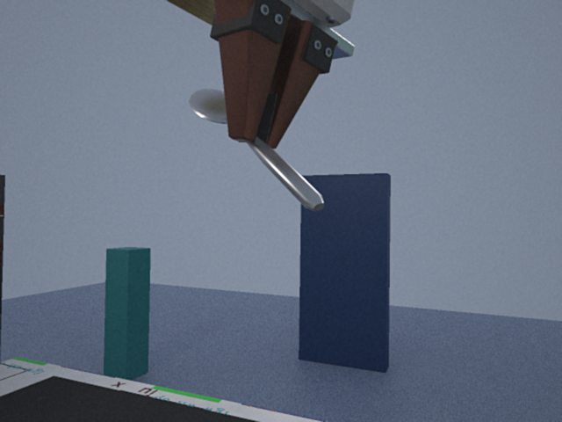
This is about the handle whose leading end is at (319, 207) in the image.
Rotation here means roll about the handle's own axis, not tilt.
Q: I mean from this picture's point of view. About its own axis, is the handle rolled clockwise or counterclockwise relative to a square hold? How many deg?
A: 31° counterclockwise
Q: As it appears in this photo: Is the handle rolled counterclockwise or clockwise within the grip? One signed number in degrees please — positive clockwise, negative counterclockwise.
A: -31
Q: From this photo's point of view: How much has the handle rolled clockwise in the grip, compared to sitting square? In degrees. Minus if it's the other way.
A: -31
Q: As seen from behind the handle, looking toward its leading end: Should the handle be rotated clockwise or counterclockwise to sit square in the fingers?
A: Counterclockwise
